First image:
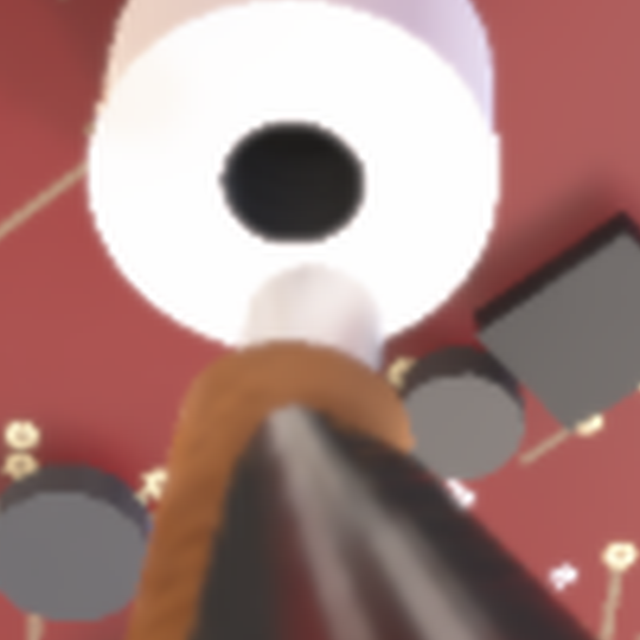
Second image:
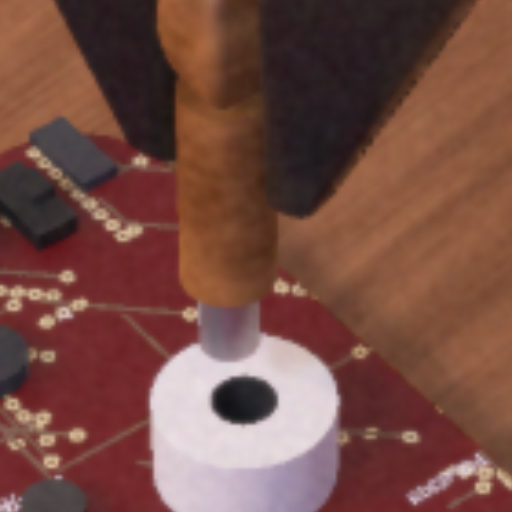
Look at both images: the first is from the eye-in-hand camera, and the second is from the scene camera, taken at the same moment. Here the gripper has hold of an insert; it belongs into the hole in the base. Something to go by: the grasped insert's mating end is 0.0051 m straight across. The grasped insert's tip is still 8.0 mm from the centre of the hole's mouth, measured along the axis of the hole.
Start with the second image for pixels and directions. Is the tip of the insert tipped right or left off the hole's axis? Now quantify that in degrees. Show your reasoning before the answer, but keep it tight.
Tip at [229, 342]
30 mm back along its center line: [226, 53]
If it were straight, that would be at [223, 67]
The difference has a component of 3.3 px right
At about 13.12 px/mm, that's 3.3 / 13.12 = 0.3 mm
Its back end leans asin(0.3 / 30) = 1° that way, so its tip points left
Answer: left, 1 degree
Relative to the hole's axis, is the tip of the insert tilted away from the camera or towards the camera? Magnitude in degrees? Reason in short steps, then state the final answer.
Tip at [229, 342]
30 mm back along its center line: [226, 53]
If it were straight, that would be at [223, 67]
The difference has a component of 14.4 px away from the camera
At about 8.67 px/mm, that's 14.4 / 8.67 = 1.7 mm
Its back end leans asin(1.7 / 30) = 3° that way, so its tip points towards the camera
Answer: towards, 3 degrees
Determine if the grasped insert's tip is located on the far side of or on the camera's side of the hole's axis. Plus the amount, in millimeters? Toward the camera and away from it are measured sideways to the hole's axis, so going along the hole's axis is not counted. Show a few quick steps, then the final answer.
The second image: tip at [229, 342], hole at [243, 400]
The first image: tip at [315, 319], hole at [293, 184]
Let g be the gap along the axis, d the offset away from the second image's camera, and s the offset to the right in the second image
s ≈ -1.1 mm
In the second image it looks 4.8 mm out along the axis: 0.69 g + 0.72 d = 4.8
In the first image it looks 1.2 mm across the axis (right is positive): -0.99 d - 0.16 s = 1.2
Solving: g = 8.0 mm, d = -1.0 mm
Answer: camera's side, 1.0 mm
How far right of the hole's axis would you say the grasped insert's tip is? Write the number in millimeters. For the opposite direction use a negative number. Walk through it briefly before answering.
Tip at [229, 342], hole at [243, 400]
Gap along the axis ≈ 8.0 mm
Pushed straight in, it lands at [231, 409]
Its miss has a component of 12.9 px left
Scale that way ≈ 11.96 px/mm
Offset = 12.9 / 11.96 = 1.1 mm
Answer: -1.1
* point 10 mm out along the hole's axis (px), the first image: [281, 326]
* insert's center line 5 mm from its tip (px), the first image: [301, 397]
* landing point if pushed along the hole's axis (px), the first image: [322, 206]
